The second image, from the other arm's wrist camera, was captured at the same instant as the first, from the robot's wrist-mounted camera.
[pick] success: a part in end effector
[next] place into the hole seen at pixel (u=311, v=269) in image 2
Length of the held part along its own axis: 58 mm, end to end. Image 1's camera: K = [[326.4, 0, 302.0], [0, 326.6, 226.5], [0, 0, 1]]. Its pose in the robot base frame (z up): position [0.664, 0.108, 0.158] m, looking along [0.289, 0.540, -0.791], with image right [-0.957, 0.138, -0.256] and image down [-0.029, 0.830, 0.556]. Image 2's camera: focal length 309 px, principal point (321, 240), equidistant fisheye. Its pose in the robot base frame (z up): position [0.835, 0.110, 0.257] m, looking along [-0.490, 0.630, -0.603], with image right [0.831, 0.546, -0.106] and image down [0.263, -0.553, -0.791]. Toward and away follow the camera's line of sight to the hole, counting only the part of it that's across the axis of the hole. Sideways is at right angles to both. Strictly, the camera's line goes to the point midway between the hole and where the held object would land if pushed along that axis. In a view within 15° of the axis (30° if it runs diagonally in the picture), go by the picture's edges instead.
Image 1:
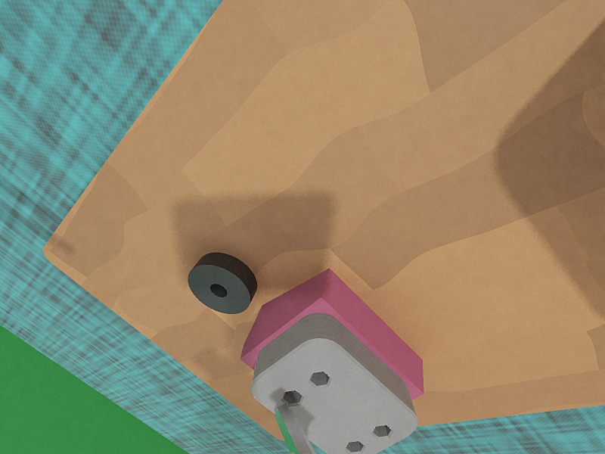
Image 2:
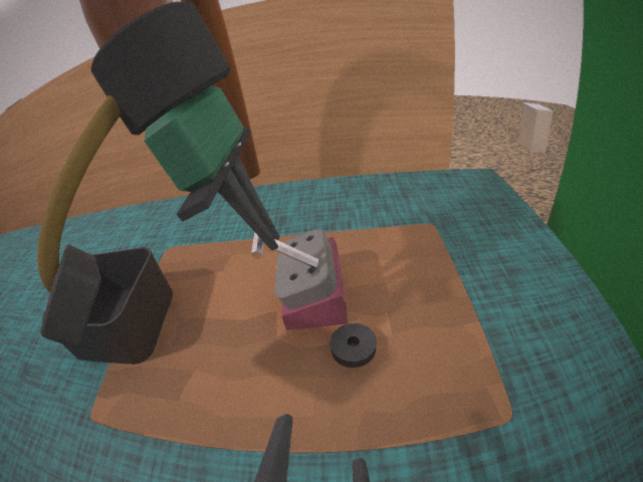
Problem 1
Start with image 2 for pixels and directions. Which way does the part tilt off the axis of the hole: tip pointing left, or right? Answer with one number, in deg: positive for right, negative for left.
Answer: 29
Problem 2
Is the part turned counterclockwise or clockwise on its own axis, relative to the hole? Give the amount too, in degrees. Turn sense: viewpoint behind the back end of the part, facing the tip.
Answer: 3 deg clockwise
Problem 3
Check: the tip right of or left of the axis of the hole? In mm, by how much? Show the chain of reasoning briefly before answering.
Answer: Tip at (316, 263), hole at (311, 269)
Gap along the axis ≈ 3.3 mm
Pushed straight in, it lands at (318, 266)
Its miss has a component of 7.3 px right
Scale that way ≈ 1.2 px/mm
Offset = 7.3 / 1.2 = 6.1 mm
Answer: 6.1 mm right
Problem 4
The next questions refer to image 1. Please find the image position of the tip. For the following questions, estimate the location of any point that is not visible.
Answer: (282, 412)
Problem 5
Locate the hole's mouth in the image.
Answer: (292, 398)
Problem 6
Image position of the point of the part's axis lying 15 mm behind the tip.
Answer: (292, 430)
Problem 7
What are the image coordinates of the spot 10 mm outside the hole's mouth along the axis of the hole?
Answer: (291, 418)
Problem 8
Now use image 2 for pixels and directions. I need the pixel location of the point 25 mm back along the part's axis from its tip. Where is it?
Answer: (290, 252)
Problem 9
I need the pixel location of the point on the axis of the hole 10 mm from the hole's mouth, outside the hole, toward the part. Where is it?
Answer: (306, 261)
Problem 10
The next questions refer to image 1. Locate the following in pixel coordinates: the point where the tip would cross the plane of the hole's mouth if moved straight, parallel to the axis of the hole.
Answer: (283, 405)
